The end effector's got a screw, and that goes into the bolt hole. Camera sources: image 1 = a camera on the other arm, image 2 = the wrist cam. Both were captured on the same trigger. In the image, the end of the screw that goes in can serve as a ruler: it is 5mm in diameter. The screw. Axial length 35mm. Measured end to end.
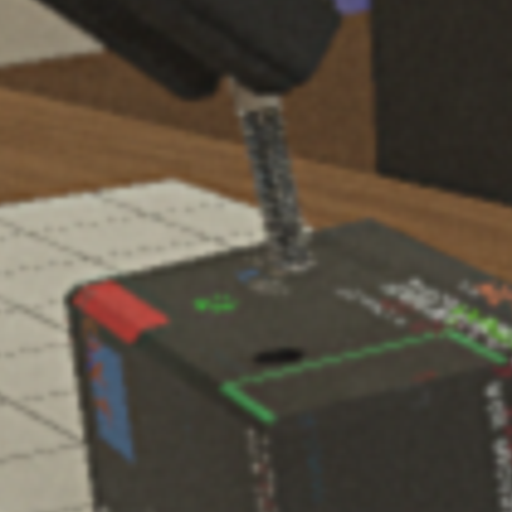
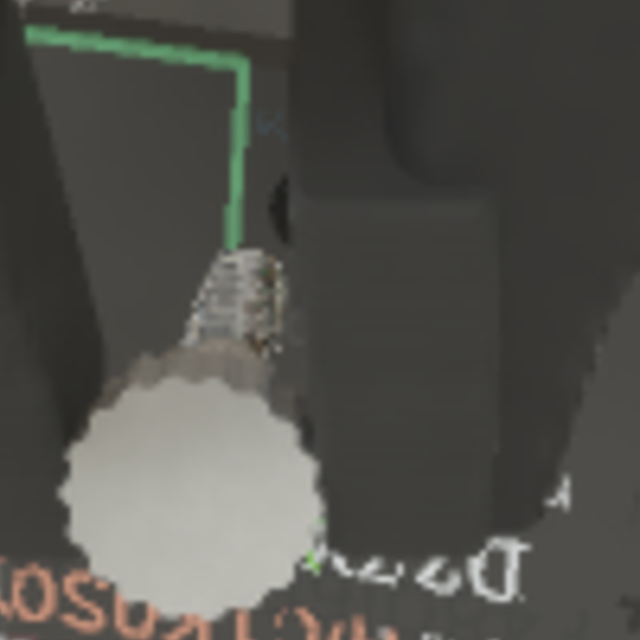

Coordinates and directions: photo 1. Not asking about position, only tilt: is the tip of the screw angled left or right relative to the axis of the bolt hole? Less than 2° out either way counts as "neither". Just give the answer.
right

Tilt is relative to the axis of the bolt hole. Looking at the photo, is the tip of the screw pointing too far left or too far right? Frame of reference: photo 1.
It's pointing too far right.

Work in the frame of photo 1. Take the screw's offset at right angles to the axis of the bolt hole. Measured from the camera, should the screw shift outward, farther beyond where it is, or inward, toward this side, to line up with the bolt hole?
Outward

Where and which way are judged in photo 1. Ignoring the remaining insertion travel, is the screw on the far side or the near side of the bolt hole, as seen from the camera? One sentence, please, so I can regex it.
It is on the near side.

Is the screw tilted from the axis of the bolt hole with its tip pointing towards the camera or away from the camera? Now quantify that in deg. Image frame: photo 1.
towards, 8°

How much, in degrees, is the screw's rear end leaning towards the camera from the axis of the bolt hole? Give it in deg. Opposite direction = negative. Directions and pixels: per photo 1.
-8
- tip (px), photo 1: (292, 268)
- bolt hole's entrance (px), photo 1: (278, 357)
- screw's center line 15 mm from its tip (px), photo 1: (263, 132)
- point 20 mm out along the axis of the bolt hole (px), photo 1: (253, 178)
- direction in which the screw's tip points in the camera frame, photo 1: [0.20, 0.97, -0.13]
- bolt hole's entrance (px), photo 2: (317, 212)
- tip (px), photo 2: (245, 287)
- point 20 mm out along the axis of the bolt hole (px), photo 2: (243, 305)
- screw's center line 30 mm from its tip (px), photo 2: (201, 464)
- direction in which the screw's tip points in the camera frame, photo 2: [0.00, -0.43, 0.90]
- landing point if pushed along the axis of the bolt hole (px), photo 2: (281, 242)
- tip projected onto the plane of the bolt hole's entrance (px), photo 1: (304, 357)

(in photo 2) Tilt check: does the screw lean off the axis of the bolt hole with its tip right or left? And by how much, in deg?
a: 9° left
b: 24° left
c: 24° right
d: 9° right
a

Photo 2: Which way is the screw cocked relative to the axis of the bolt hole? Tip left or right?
left
